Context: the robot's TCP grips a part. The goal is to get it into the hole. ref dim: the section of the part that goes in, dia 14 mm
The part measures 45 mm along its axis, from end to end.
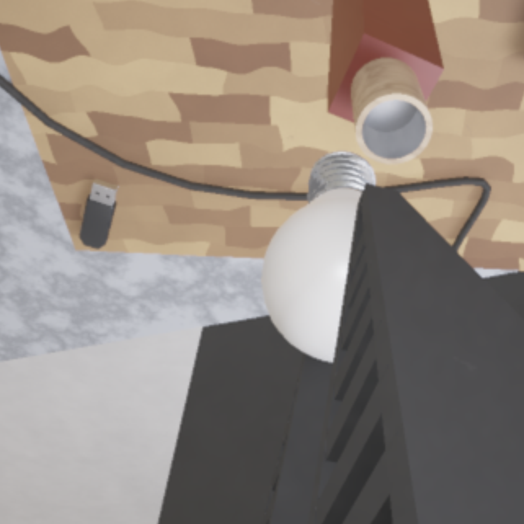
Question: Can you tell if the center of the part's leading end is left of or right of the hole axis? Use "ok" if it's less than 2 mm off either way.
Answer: left
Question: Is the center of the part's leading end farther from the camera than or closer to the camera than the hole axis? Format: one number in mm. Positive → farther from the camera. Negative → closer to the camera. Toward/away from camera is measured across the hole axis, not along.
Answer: 0.6
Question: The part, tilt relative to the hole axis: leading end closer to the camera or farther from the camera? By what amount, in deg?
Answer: 2° closer
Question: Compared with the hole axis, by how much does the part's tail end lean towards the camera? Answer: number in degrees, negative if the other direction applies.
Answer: -2
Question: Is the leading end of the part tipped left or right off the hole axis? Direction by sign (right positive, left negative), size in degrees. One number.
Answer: 2
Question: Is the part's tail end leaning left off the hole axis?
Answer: yes
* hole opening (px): (394, 130)
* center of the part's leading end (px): (341, 177)
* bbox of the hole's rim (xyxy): [361, 99, 426, 159]
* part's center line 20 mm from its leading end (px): (343, 238)
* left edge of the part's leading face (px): (310, 182)
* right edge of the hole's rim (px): (426, 125)
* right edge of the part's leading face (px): (373, 173)
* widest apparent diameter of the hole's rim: 65 px
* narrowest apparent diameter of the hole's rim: 58 px
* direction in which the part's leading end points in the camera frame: [-0.02, -0.65, 0.76]
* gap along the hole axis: 16.0 mm
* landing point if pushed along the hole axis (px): (339, 141)
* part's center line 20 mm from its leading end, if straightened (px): (346, 234)
